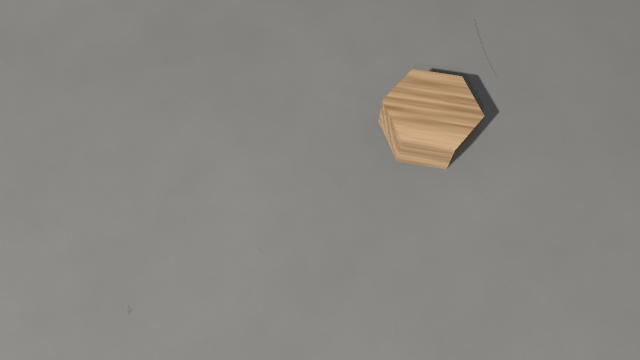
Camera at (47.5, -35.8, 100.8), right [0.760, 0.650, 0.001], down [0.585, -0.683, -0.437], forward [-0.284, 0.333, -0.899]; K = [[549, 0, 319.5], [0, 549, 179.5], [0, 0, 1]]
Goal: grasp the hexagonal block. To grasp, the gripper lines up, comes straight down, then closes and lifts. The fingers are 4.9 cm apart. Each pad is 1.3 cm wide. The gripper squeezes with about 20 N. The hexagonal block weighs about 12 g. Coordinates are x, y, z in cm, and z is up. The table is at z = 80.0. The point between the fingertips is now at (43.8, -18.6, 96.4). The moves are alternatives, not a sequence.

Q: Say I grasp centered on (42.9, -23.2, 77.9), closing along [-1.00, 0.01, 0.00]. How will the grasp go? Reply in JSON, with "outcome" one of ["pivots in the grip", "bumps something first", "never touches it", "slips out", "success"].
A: {"outcome": "bumps something first"}

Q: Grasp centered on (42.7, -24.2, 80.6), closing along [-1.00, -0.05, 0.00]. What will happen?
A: It's held firmly, and lifts cleanly.

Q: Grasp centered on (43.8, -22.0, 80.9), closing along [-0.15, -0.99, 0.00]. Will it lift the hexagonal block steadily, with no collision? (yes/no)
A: no

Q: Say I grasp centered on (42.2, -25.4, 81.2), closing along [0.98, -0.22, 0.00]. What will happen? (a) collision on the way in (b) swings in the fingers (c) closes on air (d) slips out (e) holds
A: d

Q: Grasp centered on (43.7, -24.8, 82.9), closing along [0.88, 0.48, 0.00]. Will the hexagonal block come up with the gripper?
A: No.

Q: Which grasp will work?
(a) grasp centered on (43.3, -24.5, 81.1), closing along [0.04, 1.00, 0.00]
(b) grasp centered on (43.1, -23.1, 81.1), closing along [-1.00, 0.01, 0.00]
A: (b)

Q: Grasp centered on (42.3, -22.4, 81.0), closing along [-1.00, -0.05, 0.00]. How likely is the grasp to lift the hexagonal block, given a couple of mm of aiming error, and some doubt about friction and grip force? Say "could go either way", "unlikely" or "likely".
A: could go either way
